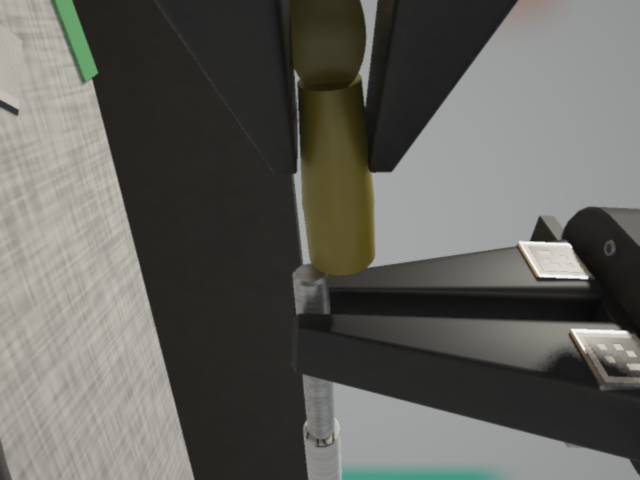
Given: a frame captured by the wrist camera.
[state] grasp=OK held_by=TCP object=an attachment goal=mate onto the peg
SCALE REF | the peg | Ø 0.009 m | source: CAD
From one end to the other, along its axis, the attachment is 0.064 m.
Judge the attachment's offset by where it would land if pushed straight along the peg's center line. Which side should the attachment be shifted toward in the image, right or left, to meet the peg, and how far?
Left, 8.3 mm
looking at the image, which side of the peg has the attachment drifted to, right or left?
right
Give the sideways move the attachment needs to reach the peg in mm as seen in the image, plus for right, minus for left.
-8.3 mm
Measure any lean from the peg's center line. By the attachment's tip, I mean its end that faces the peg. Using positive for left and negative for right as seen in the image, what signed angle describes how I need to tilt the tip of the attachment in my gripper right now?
2°
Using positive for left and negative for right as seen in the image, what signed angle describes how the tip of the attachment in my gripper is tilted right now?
-2°
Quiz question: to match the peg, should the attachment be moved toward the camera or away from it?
Toward it
